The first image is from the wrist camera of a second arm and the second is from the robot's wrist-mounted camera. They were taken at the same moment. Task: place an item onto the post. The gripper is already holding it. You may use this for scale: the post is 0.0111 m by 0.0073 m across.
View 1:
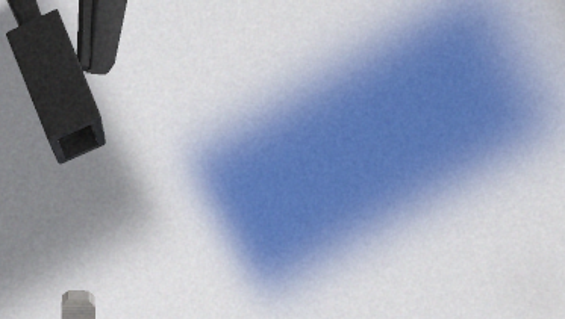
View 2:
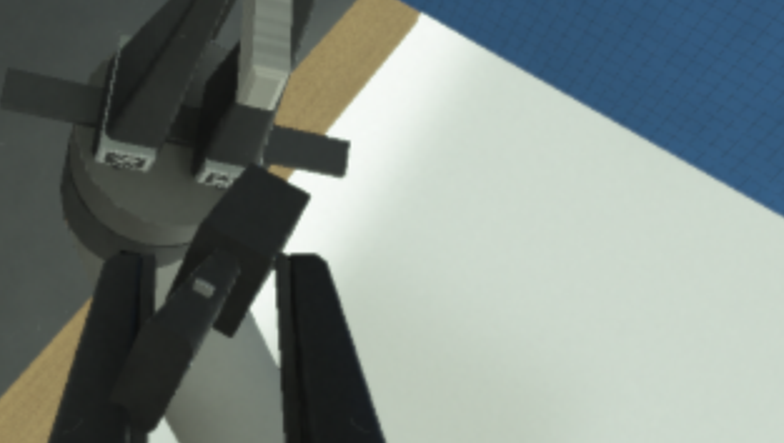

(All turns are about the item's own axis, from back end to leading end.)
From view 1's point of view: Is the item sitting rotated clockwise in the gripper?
no
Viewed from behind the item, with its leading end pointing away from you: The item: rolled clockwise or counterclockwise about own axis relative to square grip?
clockwise
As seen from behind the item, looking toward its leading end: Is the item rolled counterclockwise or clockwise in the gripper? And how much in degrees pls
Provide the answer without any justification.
clockwise, 23°
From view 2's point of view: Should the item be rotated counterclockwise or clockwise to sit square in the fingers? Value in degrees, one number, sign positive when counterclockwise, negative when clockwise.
23
